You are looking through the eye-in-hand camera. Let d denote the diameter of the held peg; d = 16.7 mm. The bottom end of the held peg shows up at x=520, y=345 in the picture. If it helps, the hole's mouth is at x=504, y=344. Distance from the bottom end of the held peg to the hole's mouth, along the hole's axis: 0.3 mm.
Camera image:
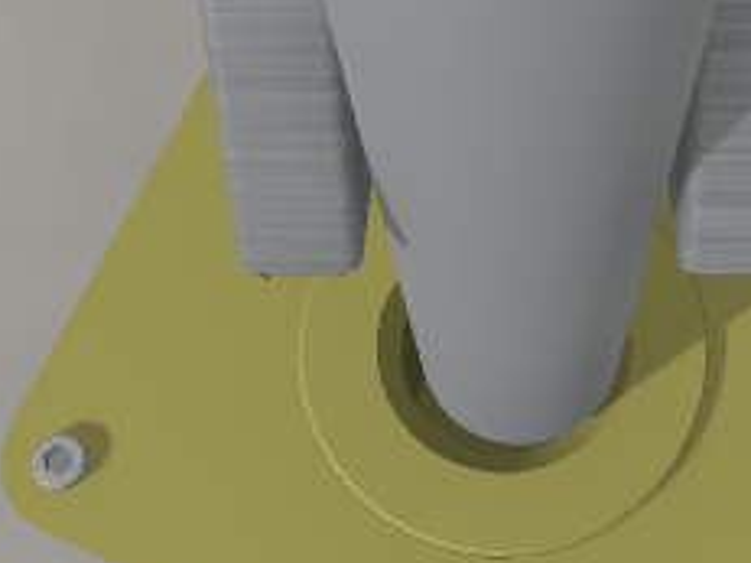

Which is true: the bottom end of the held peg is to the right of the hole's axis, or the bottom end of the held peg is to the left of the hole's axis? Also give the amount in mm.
right, 1 mm
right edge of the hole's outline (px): x=608, y=345
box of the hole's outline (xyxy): [400, 245, 608, 448]
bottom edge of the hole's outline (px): x=504, y=448
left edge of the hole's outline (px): x=400, y=344
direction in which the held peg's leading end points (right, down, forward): [0.00, 0.32, 0.95]
